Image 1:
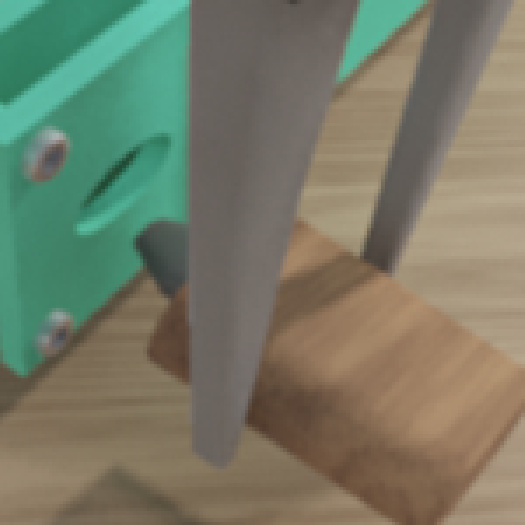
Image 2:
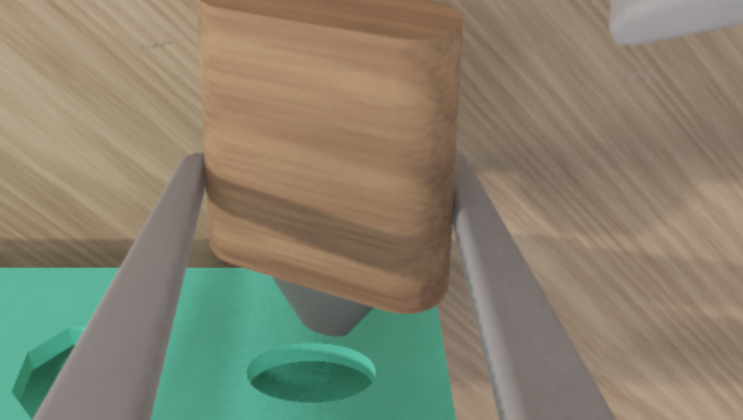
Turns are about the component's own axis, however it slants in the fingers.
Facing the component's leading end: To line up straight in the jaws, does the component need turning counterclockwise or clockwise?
Clockwise
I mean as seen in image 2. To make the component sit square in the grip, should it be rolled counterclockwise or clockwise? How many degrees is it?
23° counterclockwise
